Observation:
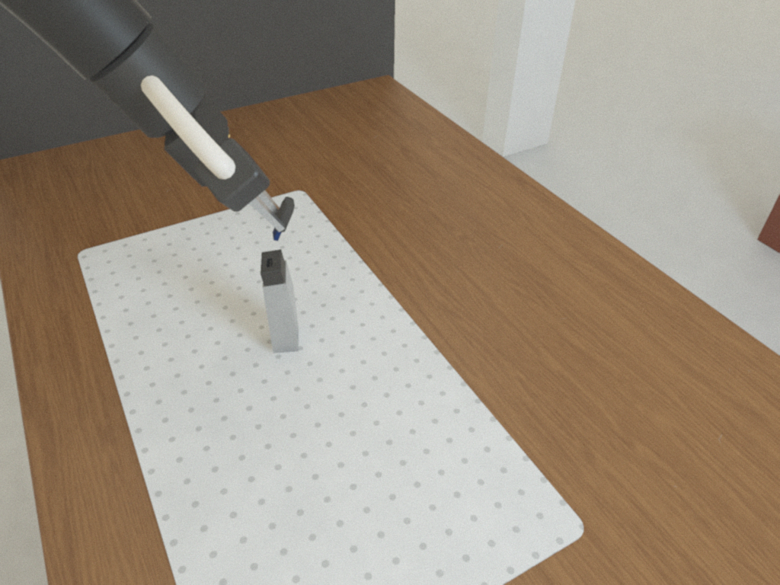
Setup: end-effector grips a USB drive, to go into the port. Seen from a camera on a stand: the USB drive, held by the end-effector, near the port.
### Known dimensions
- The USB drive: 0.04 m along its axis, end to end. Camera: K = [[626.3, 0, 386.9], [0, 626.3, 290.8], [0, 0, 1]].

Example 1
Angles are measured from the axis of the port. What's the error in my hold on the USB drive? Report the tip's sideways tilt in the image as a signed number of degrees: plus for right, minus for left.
-31°

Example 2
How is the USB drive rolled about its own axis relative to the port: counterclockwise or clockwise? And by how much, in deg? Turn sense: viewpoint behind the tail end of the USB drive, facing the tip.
Hard to tell from this view: somewhere between 19° clockwise and 12° counterclockwise. I'd look again from closer, or from another side.

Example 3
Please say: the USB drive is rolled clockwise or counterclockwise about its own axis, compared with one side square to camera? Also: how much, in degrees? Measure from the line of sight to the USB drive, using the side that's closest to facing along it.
Can't tell exactly from this view: somewhere between 6° clockwise and 24° counterclockwise. I'd look again from closer, or from another side.

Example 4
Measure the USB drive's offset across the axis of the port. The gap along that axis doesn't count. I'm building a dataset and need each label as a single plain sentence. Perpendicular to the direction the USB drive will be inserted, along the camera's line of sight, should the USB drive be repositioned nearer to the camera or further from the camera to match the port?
It should be repositioned further from the camera.

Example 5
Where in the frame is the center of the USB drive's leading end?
(275, 236)

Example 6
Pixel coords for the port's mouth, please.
(269, 262)

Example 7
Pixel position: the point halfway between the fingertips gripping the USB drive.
(281, 221)

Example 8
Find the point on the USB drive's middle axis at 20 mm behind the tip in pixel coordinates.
(282, 219)

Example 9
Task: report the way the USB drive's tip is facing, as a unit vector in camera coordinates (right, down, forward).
[-0.42, 0.71, 0.57]

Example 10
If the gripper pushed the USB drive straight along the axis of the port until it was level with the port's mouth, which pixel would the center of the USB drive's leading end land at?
(282, 262)
